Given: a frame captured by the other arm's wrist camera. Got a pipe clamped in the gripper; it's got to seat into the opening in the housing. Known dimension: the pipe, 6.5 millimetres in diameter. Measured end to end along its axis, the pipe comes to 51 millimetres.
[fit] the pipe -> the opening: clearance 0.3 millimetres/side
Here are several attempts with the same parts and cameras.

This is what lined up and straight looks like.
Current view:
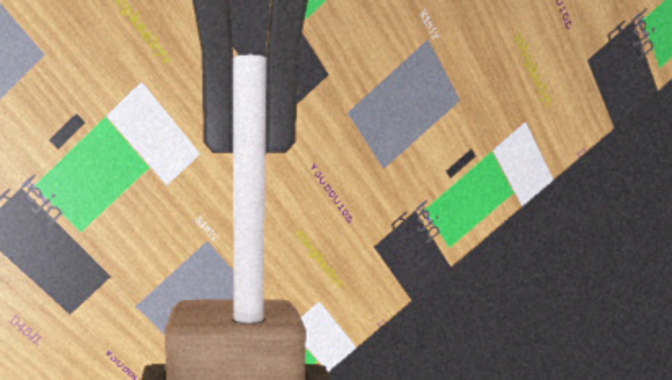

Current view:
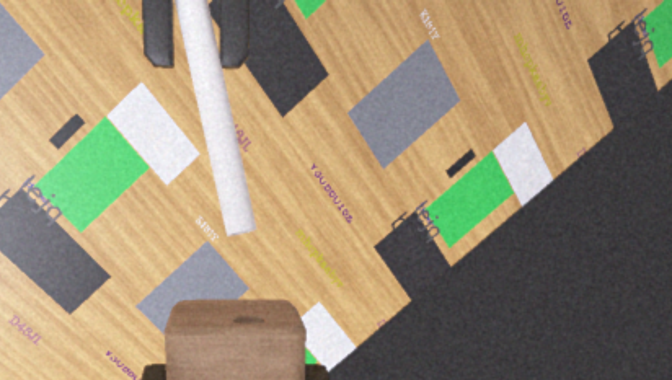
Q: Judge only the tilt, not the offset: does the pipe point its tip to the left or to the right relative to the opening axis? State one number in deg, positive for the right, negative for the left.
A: 12.7
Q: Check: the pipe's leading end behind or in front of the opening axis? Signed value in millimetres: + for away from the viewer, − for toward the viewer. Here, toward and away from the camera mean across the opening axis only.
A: 2
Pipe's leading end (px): (241,232)
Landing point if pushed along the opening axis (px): (241,317)

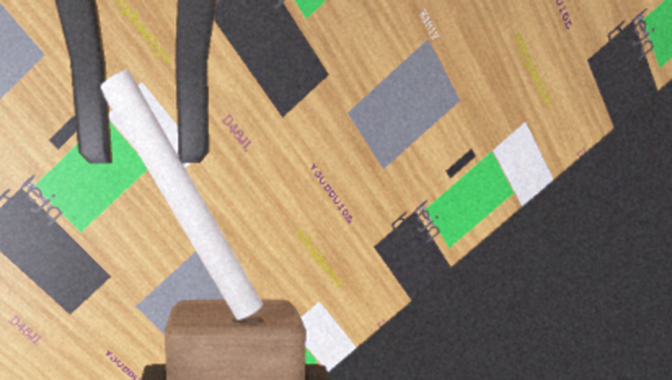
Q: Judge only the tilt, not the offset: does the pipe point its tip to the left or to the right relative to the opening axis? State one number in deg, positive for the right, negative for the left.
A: 29.8
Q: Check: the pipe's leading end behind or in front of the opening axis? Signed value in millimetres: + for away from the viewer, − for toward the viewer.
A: -4
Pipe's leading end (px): (249,311)
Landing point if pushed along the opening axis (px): (249,323)

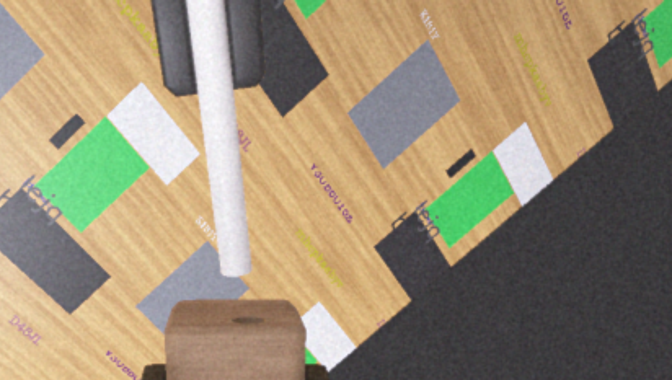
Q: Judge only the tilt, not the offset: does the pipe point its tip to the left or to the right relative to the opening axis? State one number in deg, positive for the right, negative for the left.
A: 6.1
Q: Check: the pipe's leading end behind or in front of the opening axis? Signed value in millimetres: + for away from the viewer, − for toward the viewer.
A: -3
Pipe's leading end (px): (236,271)
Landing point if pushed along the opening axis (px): (236,323)

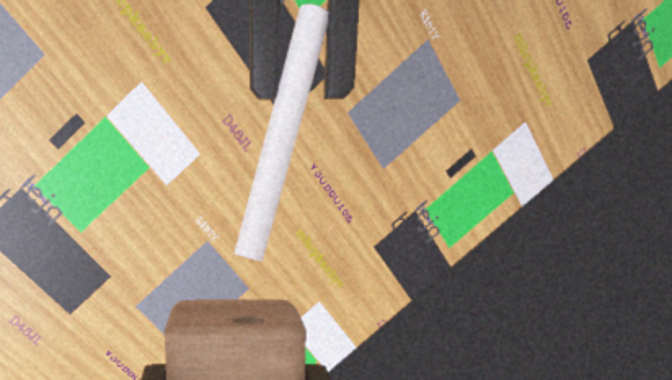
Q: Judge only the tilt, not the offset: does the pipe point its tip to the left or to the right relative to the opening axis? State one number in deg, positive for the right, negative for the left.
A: -15.3
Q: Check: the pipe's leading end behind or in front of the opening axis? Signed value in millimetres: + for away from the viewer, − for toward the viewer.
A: 5
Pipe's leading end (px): (248,257)
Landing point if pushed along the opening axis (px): (247,314)

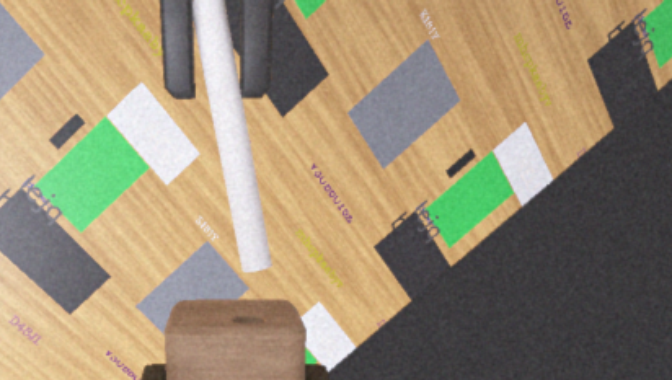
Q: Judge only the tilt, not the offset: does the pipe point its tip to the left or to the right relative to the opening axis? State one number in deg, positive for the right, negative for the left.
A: 11.2
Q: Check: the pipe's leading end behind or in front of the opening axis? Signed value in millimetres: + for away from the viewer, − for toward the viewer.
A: 1
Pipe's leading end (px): (257,268)
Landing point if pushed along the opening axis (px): (256,318)

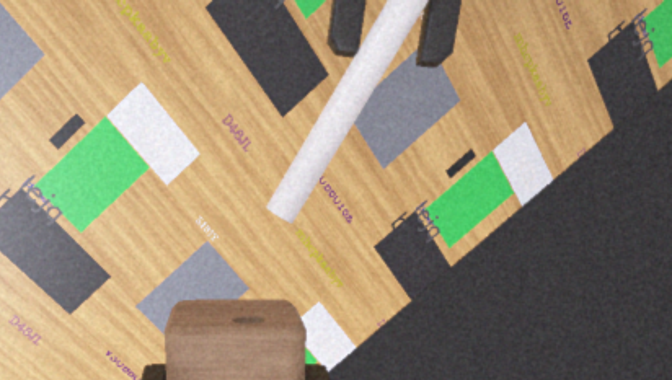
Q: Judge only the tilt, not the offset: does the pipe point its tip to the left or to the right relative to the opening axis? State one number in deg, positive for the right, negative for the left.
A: -30.8
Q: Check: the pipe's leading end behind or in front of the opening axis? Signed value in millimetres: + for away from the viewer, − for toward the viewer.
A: 2
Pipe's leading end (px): (279,215)
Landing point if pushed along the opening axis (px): (277,318)

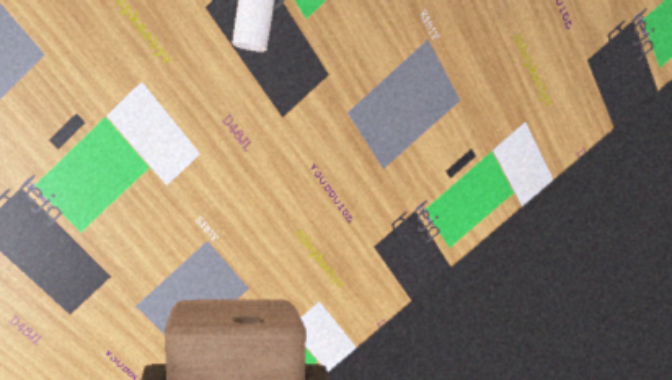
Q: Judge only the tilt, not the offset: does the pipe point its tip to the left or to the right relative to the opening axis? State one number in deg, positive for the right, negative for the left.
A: -9.6
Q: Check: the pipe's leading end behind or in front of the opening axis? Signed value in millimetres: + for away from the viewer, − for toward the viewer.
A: -2
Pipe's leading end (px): (249,46)
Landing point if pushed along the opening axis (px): (248,322)
